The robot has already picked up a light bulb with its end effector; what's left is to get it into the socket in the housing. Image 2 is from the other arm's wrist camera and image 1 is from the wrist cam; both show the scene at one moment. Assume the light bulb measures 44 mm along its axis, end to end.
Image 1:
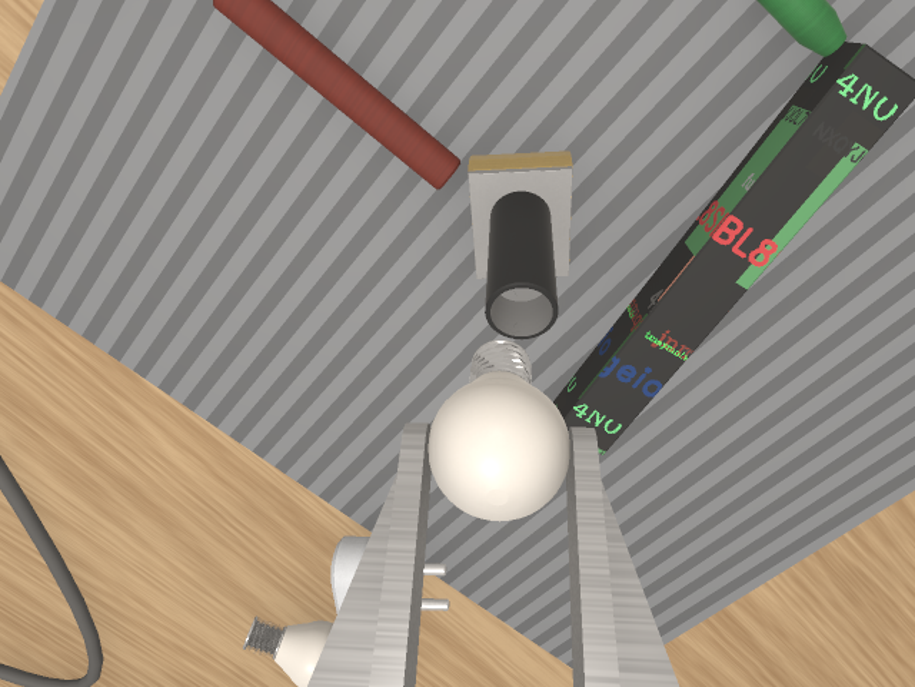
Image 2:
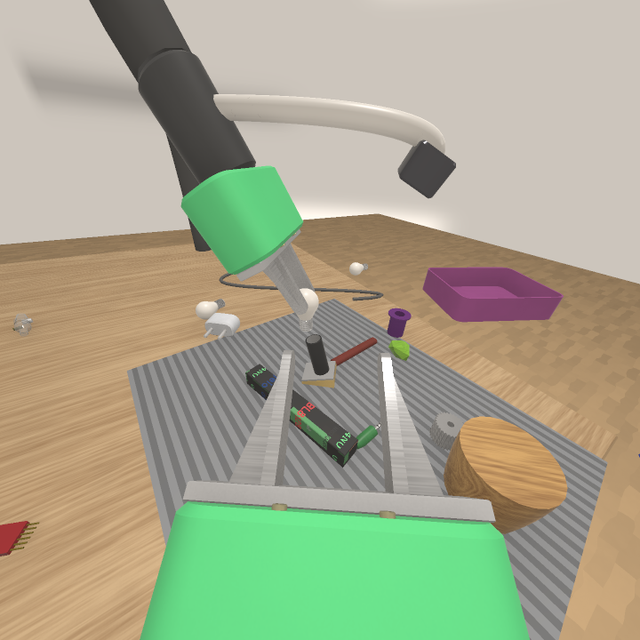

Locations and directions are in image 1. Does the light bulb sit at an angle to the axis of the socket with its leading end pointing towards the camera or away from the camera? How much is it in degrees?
Away, 11 degrees
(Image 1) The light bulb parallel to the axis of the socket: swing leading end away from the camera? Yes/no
No
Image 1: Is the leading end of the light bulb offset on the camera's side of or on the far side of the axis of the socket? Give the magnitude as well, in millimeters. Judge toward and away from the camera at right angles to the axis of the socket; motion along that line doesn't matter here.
Far side, 6.2 mm
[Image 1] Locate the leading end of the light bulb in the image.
[500, 363]
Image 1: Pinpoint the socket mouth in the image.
[521, 313]
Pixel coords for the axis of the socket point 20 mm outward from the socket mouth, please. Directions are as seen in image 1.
[522, 371]
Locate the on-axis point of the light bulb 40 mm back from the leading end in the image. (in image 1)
[497, 481]
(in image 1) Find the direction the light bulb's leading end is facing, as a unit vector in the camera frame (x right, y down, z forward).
[0.07, -0.50, 0.86]
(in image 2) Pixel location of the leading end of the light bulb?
[306, 328]
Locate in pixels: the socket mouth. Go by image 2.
[313, 338]
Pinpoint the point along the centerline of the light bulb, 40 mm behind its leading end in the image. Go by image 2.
[304, 293]
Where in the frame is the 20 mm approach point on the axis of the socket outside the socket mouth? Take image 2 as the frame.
[309, 322]
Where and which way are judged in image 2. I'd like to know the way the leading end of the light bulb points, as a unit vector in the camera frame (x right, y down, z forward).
[0.01, 0.84, 0.54]
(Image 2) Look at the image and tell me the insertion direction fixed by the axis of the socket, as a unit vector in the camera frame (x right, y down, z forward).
[0.20, 0.84, 0.50]
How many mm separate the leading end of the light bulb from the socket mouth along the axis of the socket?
11.1 mm
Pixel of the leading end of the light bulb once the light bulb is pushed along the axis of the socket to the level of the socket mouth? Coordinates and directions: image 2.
[308, 336]
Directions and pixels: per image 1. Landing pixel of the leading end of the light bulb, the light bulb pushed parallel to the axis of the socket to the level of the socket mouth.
[501, 332]
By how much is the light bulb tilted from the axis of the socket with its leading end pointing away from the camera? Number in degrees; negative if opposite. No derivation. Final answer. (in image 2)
4
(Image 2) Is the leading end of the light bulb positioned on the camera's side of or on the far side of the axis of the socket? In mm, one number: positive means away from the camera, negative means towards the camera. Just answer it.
6.6
